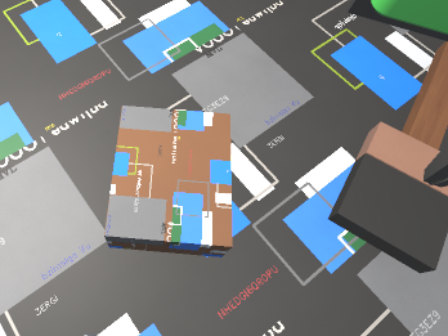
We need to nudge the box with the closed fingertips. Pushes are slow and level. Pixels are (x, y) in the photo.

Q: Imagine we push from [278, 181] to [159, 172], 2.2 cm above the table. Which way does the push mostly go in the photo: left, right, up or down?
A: left

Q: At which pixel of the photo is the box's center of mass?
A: [170, 179]

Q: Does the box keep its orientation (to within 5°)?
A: Yes
